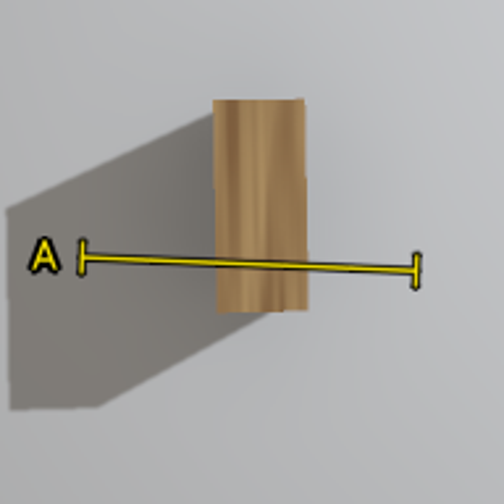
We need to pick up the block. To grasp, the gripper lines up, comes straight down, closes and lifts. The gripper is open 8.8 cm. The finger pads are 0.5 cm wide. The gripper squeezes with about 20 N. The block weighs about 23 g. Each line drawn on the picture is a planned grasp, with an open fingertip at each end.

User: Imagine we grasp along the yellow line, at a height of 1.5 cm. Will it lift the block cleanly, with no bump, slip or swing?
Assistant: Yes
